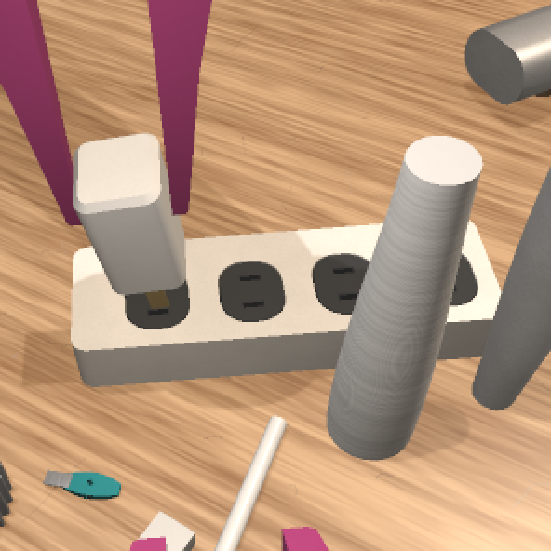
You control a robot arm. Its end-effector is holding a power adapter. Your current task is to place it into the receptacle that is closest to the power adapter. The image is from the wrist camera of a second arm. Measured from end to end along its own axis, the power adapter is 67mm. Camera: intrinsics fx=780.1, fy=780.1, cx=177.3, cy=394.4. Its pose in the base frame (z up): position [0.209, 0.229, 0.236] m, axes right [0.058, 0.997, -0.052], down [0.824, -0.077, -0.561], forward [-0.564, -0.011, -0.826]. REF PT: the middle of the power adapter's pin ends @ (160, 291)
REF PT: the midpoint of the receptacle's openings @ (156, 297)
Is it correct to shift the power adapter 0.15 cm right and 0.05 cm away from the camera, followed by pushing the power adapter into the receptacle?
Not yet. That move goes the wrong way. Swing the power adapter's rear end 8° right and 9° away from the camera, pivoting on its tip. Turn it 2° counterclockwise, as seen from its rear end. Move the power adapter 0.15 cm left and 0.05 cm away from the camera. Then slide it straight in.
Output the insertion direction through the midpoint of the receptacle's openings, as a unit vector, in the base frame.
[0.00, 0.00, -1.00]
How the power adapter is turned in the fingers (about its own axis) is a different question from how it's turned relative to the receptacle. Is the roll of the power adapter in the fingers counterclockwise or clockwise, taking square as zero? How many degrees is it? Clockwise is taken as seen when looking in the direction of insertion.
2° clockwise
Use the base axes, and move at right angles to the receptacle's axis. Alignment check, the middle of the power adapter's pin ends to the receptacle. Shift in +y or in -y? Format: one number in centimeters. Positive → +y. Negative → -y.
-0.15
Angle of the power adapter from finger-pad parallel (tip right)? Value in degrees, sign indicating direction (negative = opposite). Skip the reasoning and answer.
6
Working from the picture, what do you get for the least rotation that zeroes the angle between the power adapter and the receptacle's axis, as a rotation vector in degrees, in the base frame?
[-8, -10, 0]
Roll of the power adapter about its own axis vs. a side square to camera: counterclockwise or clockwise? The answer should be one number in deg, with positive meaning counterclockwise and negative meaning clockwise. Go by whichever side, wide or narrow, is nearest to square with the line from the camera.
-16
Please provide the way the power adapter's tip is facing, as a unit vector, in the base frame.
[-0.16, 0.13, -0.98]
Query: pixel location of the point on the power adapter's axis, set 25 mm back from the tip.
(145, 251)
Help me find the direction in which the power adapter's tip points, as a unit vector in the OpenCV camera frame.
[0.17, 0.40, 0.90]
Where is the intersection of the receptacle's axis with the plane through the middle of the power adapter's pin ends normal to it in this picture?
(155, 290)
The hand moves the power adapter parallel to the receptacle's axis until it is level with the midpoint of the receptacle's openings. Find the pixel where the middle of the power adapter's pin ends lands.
(160, 298)
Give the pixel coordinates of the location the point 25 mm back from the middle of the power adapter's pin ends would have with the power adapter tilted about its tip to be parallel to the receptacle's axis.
(154, 240)
